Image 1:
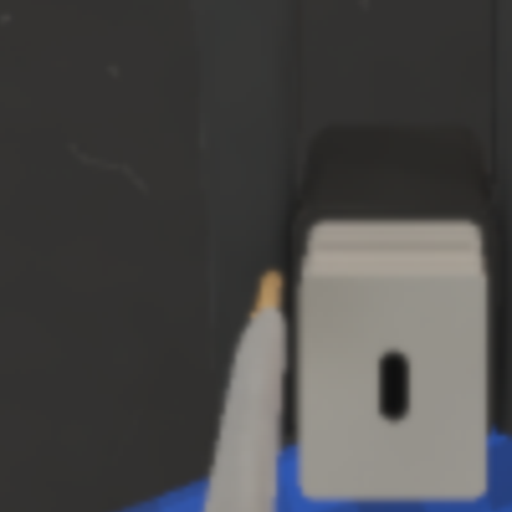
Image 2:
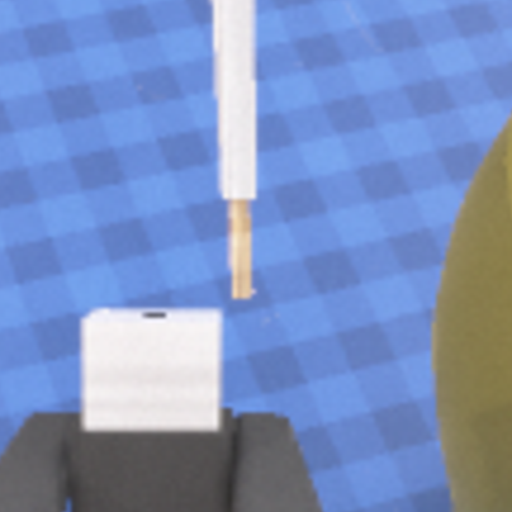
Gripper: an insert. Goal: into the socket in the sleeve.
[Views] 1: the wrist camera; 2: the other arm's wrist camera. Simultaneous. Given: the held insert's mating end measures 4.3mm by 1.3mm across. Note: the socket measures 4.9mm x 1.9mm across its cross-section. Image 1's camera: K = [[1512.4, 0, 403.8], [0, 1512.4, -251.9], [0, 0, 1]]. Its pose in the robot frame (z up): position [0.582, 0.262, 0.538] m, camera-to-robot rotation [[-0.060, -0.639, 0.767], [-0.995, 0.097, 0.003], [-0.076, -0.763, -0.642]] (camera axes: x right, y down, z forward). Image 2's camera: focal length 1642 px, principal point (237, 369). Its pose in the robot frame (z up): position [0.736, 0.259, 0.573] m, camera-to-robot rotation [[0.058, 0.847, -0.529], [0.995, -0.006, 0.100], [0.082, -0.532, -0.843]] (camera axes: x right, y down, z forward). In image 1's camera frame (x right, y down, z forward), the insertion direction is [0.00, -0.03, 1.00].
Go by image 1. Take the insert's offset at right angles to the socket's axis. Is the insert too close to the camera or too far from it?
Too close
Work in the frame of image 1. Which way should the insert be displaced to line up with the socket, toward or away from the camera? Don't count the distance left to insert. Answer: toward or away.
away
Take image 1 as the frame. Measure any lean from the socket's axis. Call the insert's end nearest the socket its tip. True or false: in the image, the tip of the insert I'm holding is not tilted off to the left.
False
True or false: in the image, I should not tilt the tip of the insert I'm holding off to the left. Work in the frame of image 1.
True
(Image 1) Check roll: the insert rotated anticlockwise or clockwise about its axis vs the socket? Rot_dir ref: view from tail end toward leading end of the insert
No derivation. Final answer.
clockwise
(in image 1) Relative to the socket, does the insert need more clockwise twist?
No.
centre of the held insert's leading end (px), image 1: (266, 299)
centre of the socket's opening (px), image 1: (393, 386)
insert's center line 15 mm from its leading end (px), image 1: (254, 393)
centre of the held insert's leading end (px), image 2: (242, 297)
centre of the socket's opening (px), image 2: (154, 315)
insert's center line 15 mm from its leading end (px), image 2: (237, 148)
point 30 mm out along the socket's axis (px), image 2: (154, 27)
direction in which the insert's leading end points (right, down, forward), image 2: [0.03, 0.99, 0.11]
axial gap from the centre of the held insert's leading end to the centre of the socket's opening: 2.4 mm
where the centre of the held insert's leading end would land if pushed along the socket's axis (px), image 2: (242, 321)
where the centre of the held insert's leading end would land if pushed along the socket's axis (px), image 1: (269, 287)
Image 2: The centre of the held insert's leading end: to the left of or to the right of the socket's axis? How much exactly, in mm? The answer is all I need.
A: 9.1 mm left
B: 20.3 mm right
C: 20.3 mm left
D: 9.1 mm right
D
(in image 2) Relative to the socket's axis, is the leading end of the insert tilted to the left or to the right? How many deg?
2.1 degrees right
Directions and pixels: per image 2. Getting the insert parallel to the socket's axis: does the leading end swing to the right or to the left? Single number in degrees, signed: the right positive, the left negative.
-2.1
